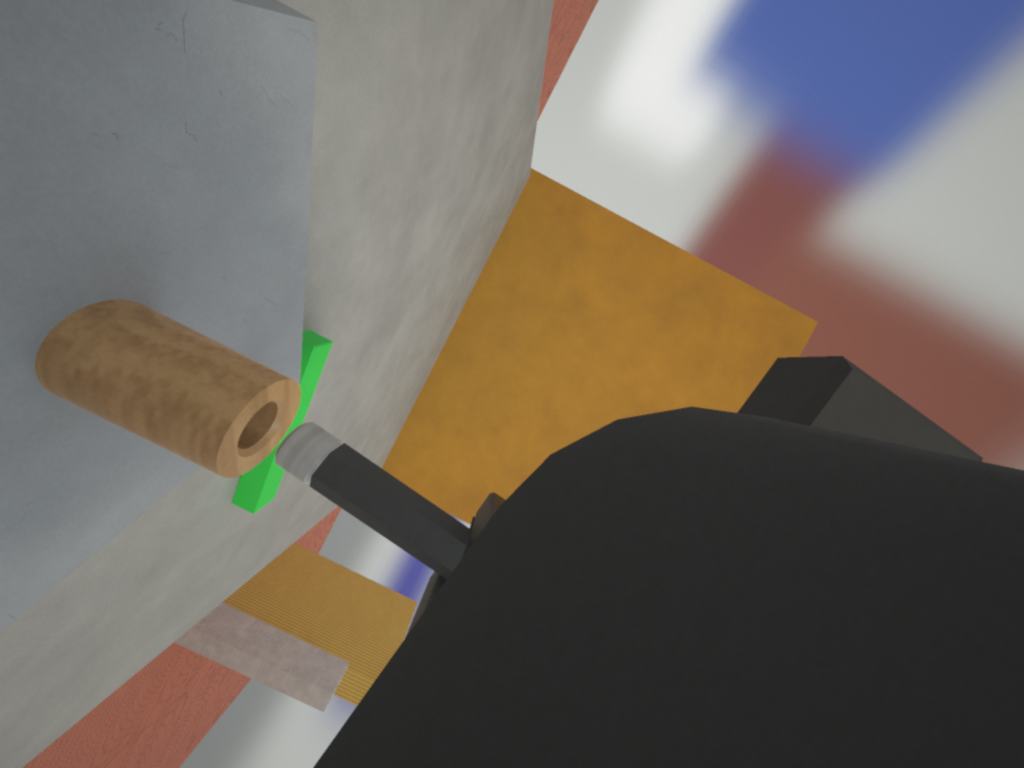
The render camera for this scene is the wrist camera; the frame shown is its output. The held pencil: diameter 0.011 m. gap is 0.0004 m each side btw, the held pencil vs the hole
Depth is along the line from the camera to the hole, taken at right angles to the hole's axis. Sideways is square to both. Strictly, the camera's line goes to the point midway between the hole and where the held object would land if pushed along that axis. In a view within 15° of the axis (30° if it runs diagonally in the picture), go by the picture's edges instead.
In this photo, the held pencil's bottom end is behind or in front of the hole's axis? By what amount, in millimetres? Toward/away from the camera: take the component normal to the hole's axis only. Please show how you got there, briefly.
Leading end at (292, 440), hole at (263, 427)
Gap along the axis ≈ 8.1 mm
Pushed straight in, it lands at (257, 423)
Its miss has a component of 7.6 px toward the viewer
Scale that way ≈ 2.14 px/mm
Offset = 7.6 / 2.14 = 3.6 mm
Answer: 3.6 mm in front
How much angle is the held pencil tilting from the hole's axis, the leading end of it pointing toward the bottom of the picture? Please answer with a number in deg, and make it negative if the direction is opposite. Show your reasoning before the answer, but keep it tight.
Leading end at (292, 440)
30 mm back along its center line: (409, 519)
If it were straight, that would be at (419, 503)
The difference has a component of 19.6 px toward the bottom of the picture
At about 5.03 px/mm, that's 19.6 / 5.03 = 3.9 mm
Its back end leans asin(3.9 / 30) = 7° that way, so its leading end points toward the top of the picture
Answer: -7
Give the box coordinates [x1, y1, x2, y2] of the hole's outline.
[242, 404, 282, 451]
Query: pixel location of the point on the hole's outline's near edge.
(251, 421)
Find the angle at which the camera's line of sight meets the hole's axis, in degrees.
66
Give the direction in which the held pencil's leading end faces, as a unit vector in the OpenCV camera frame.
[-0.82, -0.57, -0.03]
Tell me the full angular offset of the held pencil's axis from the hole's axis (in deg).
8
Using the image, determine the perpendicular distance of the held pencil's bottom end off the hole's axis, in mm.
3.6
